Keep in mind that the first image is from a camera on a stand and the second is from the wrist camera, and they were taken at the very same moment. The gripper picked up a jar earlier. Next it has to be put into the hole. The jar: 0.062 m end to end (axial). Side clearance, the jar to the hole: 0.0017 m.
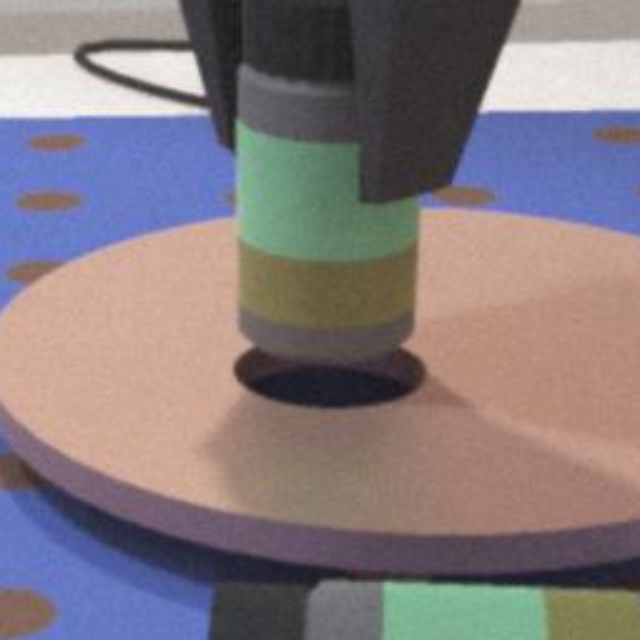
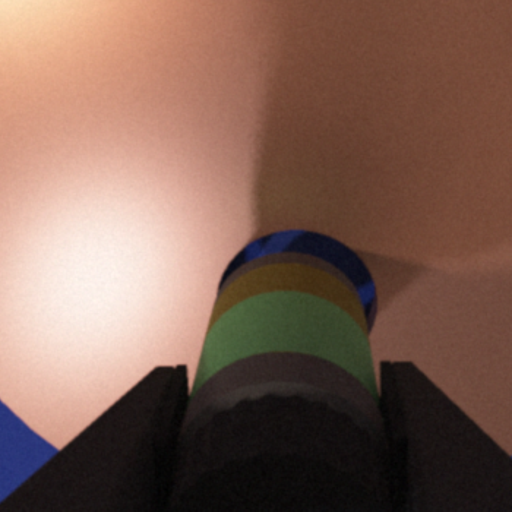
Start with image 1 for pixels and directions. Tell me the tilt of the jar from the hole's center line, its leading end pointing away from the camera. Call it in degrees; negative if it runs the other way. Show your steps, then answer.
If it were straight, the jar would be seen about 69° from end-on
It's seen about 69° from end-on
Its tail end leans 69 - 69 = 0°
So: 0
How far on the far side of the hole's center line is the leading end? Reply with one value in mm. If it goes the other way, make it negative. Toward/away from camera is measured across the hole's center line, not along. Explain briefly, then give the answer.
Image 1: leading end at (325, 334), hole at (330, 369)
Image 2: leading end at (288, 318), hole at (296, 305)
Let g be the gap along the axis, d the offset away from image 1's camera, and s the offset to the right in image 1
s ≈ -1.0 mm
In image 1 it looks 6.4 mm out along the axis: 0.92 g + 0.38 d = 6.4
In image 2 it looks -1.7 mm across the axis (right is positive): -0.78 d + 0.63 s = -1.7
Solving: g = 6.4 mm, d = 1.4 mm
So: +1.4
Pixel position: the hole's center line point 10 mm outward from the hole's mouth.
(331, 318)
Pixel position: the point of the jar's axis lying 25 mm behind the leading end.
(329, 201)
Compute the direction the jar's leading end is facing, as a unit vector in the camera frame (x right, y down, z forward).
[0.00, 0.87, 0.49]
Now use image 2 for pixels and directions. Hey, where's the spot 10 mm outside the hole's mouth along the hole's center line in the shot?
(296, 328)
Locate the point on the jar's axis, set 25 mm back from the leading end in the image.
(285, 387)
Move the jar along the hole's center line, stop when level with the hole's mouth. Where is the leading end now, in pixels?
(288, 304)
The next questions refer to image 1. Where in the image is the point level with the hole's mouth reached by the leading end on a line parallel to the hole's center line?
(324, 366)
